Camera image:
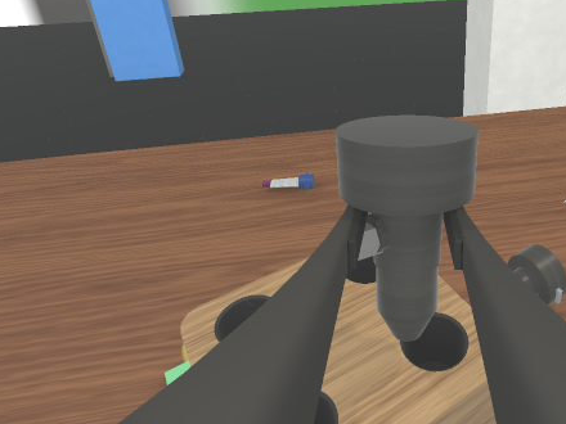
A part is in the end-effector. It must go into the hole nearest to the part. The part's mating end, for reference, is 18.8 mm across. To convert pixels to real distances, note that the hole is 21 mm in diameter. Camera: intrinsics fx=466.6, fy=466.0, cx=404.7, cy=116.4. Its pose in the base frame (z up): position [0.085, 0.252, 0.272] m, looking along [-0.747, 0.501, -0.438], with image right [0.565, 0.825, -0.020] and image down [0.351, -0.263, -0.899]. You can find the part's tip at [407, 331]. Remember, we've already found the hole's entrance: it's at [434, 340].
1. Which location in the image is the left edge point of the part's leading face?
[392, 331]

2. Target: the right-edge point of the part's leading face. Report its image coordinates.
[421, 332]

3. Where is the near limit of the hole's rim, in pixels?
[435, 368]

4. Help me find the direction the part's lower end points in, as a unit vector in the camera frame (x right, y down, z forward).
[0.00, 0.98, 0.19]

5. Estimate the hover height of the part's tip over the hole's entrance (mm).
10 mm

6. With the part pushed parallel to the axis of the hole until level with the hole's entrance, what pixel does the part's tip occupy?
[407, 354]

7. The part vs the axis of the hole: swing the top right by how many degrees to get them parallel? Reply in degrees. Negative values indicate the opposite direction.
-1

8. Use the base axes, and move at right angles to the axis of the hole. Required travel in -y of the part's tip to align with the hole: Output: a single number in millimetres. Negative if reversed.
-10

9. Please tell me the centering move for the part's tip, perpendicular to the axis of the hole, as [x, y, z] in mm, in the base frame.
[0.8, 10.2, 0.0]

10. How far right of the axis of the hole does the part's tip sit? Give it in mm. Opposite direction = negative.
-9

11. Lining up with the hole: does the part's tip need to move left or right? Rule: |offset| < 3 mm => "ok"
right

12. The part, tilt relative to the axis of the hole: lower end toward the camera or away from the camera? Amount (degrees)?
toward, 15 deg

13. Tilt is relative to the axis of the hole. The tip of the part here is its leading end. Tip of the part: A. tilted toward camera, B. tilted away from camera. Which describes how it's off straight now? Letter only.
A

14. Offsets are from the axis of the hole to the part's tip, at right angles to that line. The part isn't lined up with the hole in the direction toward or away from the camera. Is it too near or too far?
Too near

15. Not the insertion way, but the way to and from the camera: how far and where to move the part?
5 mm farther from the camera

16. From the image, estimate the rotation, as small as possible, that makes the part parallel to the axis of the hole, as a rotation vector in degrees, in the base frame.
[9, 12, 0]

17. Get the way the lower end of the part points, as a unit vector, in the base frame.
[0.20, -0.16, -0.97]

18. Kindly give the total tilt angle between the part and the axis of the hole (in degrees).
15 deg
